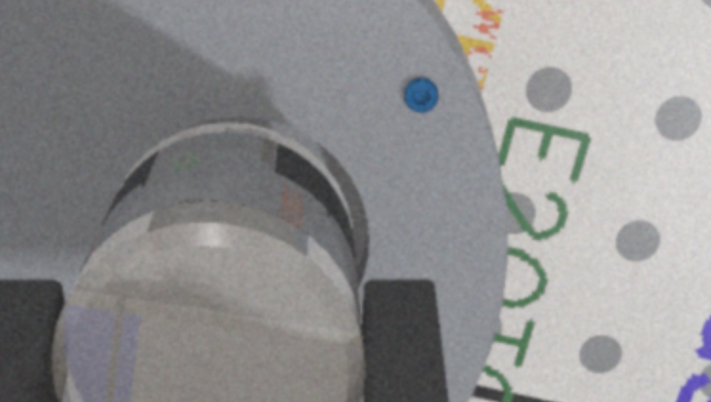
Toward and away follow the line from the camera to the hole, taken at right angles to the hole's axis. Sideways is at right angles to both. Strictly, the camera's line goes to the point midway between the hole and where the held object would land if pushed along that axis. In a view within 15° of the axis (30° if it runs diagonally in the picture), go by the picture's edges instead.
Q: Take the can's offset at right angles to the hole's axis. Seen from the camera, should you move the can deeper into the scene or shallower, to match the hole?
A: Deeper

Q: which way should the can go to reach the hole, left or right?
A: right

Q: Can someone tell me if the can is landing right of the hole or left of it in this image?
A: It's landing left of it.

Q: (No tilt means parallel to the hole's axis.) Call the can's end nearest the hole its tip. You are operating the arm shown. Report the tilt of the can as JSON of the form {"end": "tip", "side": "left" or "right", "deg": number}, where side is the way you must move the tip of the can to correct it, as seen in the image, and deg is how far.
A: {"end": "tip", "side": "right", "deg": 4}
